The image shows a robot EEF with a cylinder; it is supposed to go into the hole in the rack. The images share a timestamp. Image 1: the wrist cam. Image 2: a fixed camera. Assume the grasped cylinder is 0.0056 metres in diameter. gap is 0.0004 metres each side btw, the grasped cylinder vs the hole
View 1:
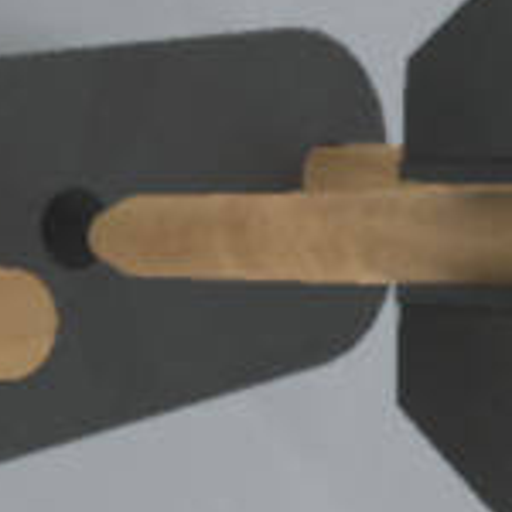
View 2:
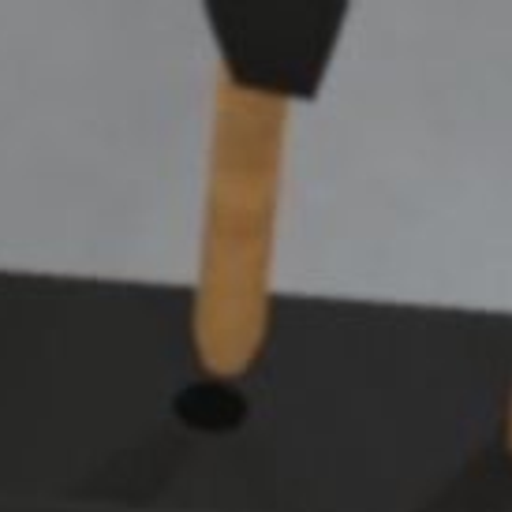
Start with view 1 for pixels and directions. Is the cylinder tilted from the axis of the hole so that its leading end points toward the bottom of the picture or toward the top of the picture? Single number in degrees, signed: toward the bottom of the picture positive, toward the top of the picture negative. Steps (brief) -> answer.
Leading end at (107, 236)
30 mm back along its center line: (419, 237)
If it were straight, that would be at (416, 247)
The difference has a component of 9.8 px toward the top of the picture
At about 16.65 px/mm, that's 9.8 / 16.65 = 0.6 mm
Its tail end leans asin(0.6 / 30) = 1° that way, so its leading end points toward the bottom of the picture
=> 1
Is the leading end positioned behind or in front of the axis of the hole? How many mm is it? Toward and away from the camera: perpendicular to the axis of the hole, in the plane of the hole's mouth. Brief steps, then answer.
View 1: leading end at (107, 236), hole at (75, 228)
View 2: leading end at (225, 360), hole at (210, 406)
Let g be the gap along the axis, d the offset away from view 1's camera, and s the offset downward in view 1
s ≈ 0.5 mm
In view 1 it looks 2.3 mm out along the axis: 0.6 g + 0.8 d = 2.3
In view 2 it looks 0.7 mm across the axis (right is positive): -0.99 d + 0.16 s = 0.7
Solving: g = 4.7 mm, d = -0.6 mm
=> in front, 0.6 mm
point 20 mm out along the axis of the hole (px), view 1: (256, 234)
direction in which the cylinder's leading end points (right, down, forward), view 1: [-0.70, 0.00, 0.72]
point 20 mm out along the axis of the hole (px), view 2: (233, 213)
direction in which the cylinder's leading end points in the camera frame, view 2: [0.00, 0.62, 0.79]
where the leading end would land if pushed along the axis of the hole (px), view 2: (220, 404)
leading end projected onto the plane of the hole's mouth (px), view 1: (68, 234)
